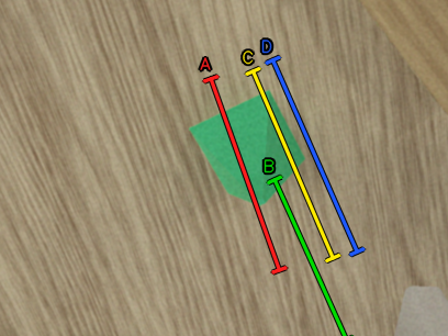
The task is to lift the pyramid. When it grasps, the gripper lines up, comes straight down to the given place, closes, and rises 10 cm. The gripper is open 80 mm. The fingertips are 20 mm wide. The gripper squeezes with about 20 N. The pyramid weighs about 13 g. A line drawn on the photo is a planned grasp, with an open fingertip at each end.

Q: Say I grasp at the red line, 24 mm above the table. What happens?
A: It's held firmly, and lifts cleanly.
